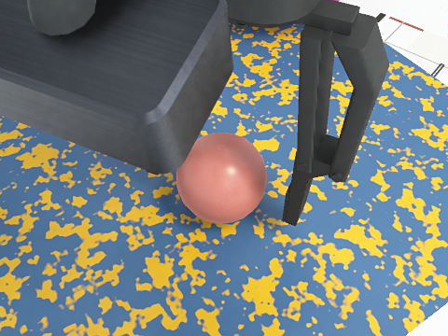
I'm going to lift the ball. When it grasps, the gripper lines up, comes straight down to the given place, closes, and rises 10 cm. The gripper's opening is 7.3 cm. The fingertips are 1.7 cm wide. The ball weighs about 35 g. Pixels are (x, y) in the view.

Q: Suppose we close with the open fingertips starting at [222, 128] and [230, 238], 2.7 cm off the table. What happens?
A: It's held firmly, and lifts cleanly.
